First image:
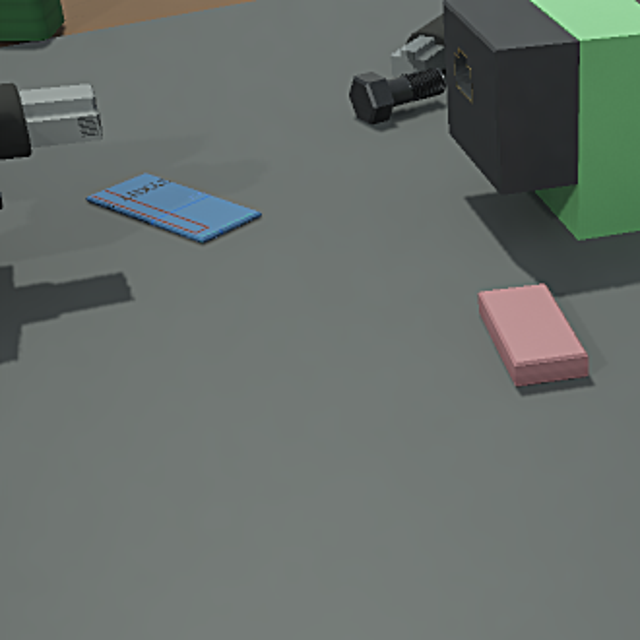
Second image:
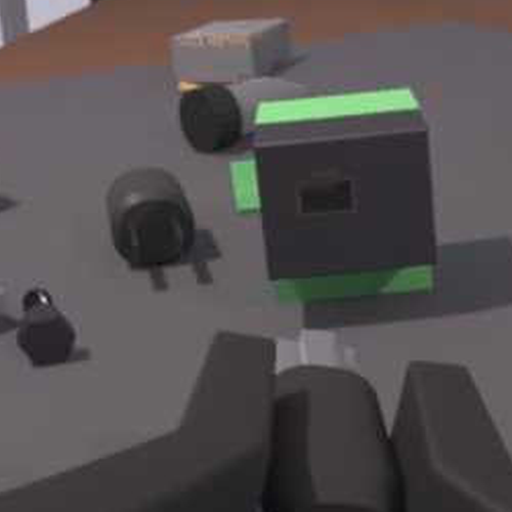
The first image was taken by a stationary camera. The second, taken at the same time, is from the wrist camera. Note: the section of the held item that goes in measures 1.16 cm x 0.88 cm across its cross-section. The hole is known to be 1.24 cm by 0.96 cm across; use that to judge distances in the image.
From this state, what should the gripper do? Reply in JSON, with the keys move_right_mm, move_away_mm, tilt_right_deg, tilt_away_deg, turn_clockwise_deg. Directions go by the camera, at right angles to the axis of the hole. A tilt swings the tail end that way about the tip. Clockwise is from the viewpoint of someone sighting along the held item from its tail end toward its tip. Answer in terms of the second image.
{"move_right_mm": 4.0, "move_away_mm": -0.1, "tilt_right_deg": -3, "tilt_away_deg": 1, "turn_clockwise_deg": -16}
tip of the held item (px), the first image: (96, 111)
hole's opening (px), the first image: (463, 77)
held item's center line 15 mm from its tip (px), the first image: (23, 119)
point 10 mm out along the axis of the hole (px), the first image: (422, 82)
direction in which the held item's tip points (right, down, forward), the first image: [0.90, -0.22, 0.39]
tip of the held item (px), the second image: (311, 361)
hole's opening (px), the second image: (325, 197)
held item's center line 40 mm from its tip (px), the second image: (333, 505)
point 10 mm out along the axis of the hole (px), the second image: (326, 210)
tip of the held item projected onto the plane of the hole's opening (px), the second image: (308, 198)
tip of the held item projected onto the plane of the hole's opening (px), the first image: (458, 72)
